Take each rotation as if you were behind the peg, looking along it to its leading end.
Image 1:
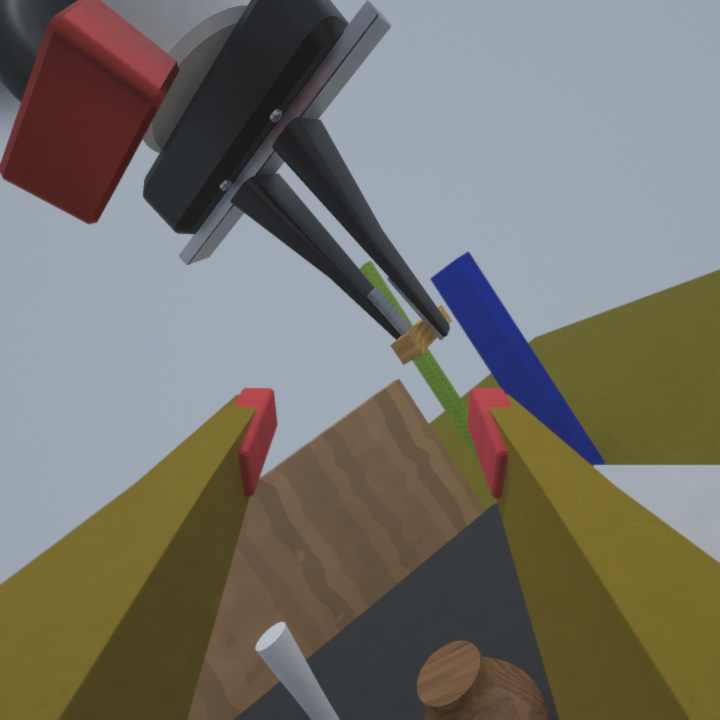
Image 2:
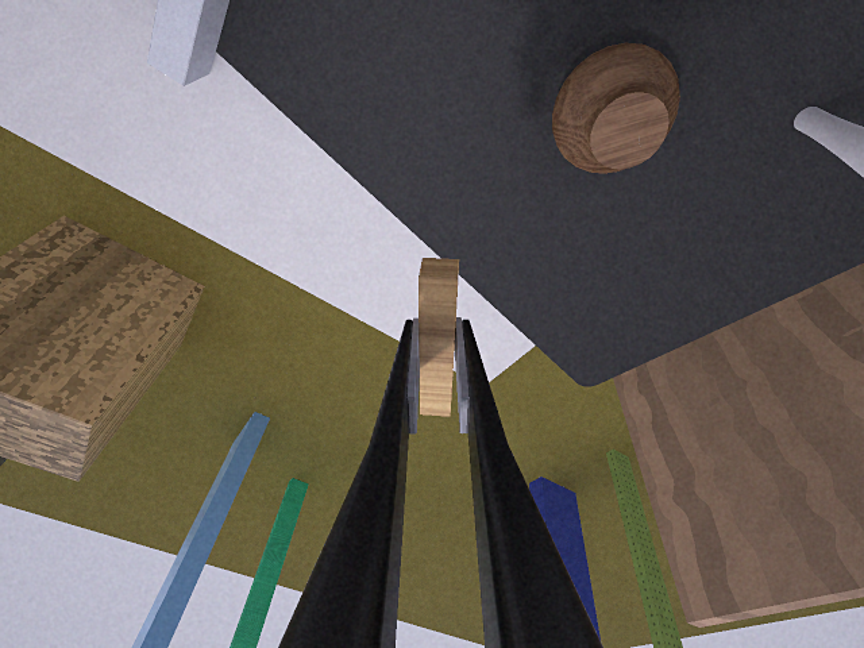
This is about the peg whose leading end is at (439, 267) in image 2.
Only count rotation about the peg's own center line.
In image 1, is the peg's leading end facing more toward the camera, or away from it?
toward
